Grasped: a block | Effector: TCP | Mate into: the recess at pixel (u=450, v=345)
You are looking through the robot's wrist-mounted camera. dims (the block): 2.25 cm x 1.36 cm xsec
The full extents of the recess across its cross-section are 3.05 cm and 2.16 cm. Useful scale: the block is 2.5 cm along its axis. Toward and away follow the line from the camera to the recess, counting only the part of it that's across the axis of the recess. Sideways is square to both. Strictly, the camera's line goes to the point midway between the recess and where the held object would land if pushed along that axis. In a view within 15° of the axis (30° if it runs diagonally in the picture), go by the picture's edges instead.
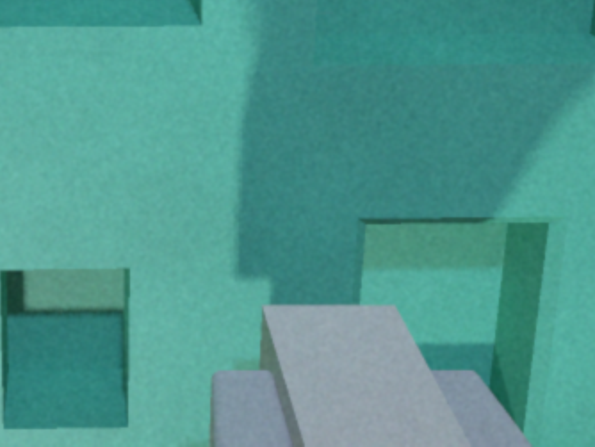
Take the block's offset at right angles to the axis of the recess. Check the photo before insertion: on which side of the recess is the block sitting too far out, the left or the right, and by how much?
The left, 15.5 mm

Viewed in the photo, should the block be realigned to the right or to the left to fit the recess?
Right

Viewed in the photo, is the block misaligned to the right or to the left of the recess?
Left

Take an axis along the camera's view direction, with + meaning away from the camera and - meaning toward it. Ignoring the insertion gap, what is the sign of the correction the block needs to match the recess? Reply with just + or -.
+

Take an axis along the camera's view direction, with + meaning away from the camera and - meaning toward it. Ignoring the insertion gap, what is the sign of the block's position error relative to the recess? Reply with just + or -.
-

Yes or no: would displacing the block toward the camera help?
No
